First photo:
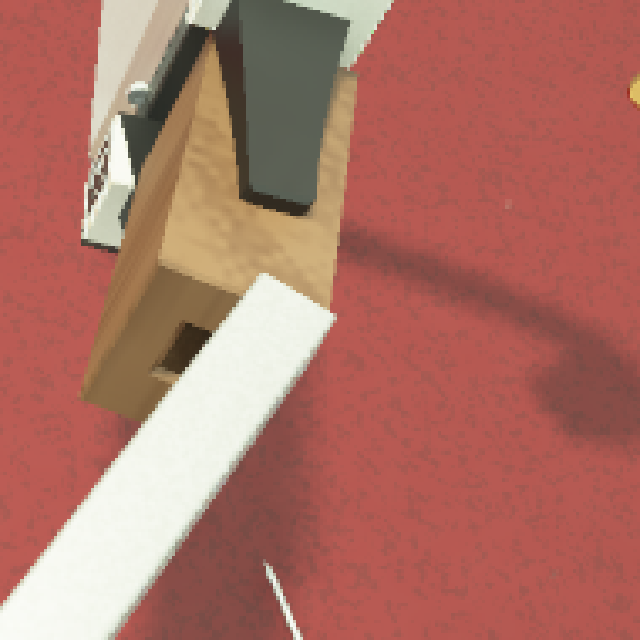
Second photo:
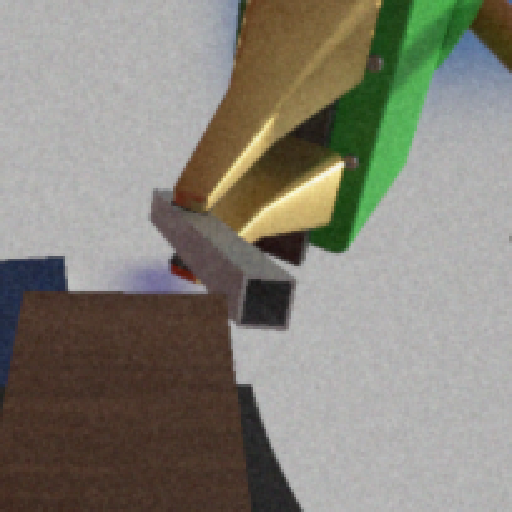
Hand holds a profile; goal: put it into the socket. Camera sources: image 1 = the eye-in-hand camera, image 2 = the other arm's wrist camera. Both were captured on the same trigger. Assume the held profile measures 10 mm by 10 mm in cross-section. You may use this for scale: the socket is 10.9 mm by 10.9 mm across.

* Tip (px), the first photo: (285, 318)
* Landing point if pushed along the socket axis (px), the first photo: (294, 259)
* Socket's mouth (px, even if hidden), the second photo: (133, 339)
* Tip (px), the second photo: (266, 302)
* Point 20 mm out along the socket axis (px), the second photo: (134, 278)
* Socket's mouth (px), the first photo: (207, 364)

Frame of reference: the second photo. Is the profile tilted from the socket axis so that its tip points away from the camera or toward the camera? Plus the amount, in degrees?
Toward, 19 deg

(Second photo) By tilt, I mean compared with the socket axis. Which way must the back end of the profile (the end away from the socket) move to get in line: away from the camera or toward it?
Toward it

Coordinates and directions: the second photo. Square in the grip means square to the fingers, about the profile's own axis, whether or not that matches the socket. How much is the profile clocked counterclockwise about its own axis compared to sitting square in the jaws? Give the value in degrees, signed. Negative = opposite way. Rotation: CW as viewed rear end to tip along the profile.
11
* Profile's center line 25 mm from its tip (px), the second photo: (236, 274)
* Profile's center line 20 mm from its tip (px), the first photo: (200, 433)

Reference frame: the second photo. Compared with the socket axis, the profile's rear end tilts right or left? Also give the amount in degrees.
Left, 9 deg

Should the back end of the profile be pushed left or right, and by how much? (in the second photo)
Right, 9°
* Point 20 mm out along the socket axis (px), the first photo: (184, 481)

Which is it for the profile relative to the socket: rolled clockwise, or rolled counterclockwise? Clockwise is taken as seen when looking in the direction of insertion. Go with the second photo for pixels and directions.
Counterclockwise
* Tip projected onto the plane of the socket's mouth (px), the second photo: (271, 334)
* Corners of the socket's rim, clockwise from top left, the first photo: (186, 328), (260, 356), (228, 399), (157, 372)

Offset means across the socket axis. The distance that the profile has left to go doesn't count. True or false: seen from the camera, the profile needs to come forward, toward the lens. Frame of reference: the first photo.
False

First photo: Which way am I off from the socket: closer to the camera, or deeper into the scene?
Closer to the camera.
